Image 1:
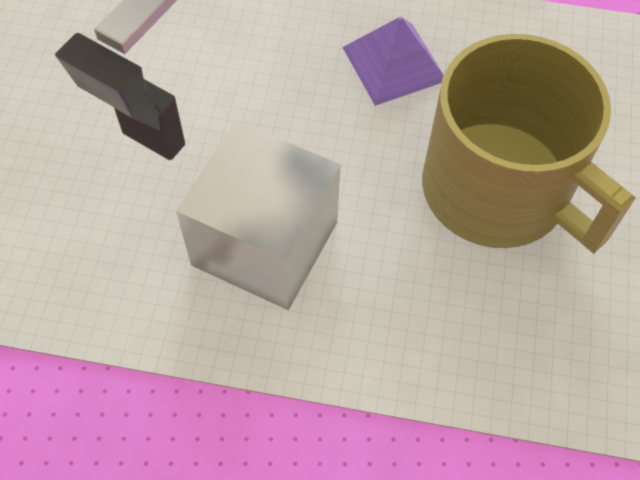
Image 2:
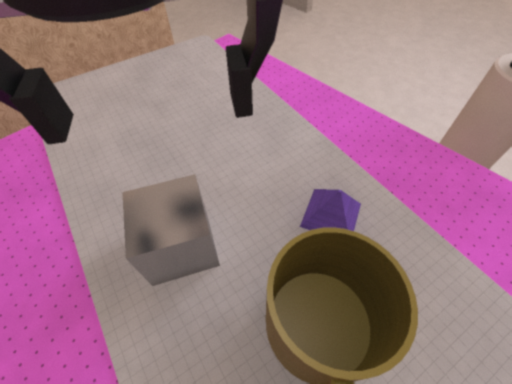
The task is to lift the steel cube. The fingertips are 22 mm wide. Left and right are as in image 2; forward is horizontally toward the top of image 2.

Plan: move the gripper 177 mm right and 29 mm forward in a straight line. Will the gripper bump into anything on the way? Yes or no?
No
